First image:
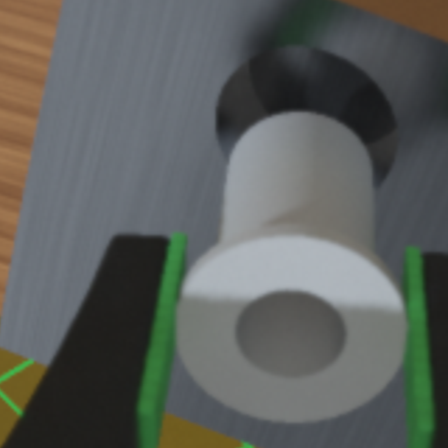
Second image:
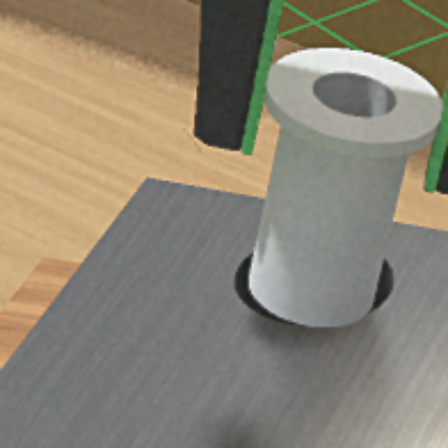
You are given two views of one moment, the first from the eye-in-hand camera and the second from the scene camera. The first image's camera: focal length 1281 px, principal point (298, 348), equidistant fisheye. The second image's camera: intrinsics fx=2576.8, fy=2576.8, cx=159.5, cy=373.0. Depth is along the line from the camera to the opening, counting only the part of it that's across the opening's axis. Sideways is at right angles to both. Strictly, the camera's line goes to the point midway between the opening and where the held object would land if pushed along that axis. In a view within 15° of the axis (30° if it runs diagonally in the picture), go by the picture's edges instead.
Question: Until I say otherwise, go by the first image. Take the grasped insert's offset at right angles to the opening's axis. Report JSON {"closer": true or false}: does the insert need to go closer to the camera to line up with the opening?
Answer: {"closer": true}
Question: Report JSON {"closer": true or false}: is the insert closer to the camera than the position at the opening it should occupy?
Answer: {"closer": false}
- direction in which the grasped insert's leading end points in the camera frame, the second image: [-0.15, 0.79, 0.59]
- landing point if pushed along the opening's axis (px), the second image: (310, 300)
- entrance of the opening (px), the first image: (305, 131)
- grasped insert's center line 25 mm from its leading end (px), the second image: (348, 121)
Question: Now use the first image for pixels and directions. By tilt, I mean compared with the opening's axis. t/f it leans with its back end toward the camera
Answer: true
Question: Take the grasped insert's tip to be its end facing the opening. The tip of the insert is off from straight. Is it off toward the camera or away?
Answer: away
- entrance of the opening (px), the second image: (314, 279)
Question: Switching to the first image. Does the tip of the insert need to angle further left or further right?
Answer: Further right
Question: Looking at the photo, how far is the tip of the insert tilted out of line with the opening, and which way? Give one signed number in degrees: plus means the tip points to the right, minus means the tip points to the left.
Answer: -10°
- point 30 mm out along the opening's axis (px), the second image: (311, 74)
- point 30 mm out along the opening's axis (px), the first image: (233, 287)
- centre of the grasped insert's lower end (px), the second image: (310, 289)
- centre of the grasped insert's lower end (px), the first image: (300, 175)
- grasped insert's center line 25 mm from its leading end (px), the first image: (292, 309)
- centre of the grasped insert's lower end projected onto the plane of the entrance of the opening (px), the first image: (303, 168)
